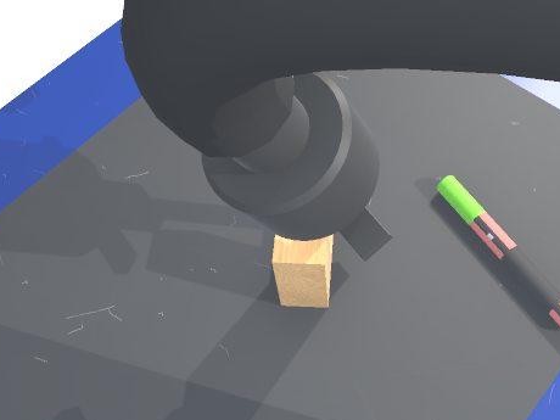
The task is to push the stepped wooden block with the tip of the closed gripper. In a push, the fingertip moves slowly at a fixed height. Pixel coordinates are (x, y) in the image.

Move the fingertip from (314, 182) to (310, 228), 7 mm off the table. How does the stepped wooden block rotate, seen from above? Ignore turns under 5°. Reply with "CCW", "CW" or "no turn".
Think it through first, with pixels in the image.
In the image, it goes mostly down.
The center of mass is at (305, 257). Projected to the push's height, it's at (306, 270).
The push's line passes through the center of mass.
Pushing down, through the center of mass, slides it with almost no turn.
Answer: no turn
